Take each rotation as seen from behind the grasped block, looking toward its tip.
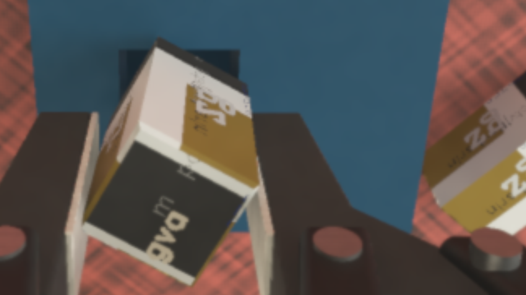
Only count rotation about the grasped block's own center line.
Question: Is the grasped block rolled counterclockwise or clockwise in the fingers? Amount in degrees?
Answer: Clockwise, 29 degrees

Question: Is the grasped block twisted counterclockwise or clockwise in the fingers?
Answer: Clockwise
